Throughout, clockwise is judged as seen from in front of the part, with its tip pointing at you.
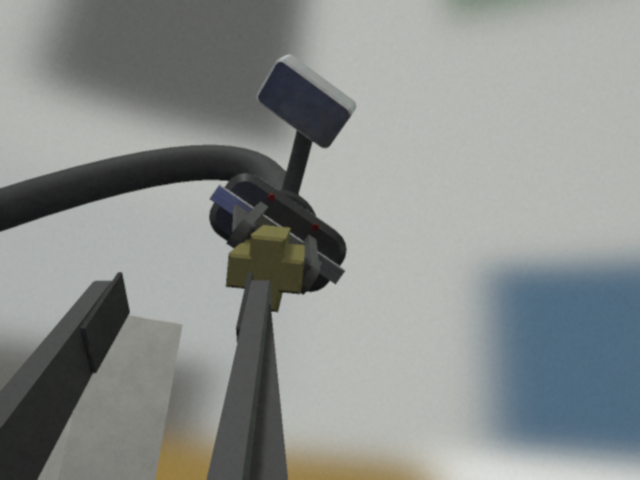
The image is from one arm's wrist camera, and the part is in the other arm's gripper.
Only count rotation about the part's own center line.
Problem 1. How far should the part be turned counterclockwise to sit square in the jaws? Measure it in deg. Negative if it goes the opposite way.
-29
